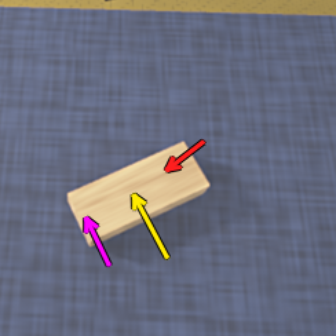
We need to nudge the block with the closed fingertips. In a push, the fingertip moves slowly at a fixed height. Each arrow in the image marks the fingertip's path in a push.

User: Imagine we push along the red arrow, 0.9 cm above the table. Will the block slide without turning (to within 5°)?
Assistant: Yes.
